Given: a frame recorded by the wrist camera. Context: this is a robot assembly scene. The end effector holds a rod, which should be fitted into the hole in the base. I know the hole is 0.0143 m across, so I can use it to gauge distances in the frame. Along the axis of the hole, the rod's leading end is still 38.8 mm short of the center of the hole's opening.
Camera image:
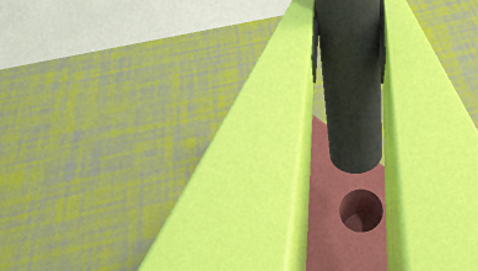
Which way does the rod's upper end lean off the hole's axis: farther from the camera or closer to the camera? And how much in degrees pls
farther, 14 degrees

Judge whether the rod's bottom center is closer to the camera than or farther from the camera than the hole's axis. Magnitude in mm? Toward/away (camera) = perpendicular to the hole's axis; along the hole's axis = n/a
closer, 2.3 mm

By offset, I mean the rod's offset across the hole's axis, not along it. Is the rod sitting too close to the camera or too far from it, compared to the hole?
Too close

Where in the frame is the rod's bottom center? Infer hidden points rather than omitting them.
[356, 158]

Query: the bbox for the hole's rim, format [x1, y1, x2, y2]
[339, 189, 383, 232]

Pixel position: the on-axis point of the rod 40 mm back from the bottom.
[349, 36]

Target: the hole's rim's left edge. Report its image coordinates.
[339, 211]

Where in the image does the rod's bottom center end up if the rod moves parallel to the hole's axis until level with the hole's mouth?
[359, 217]
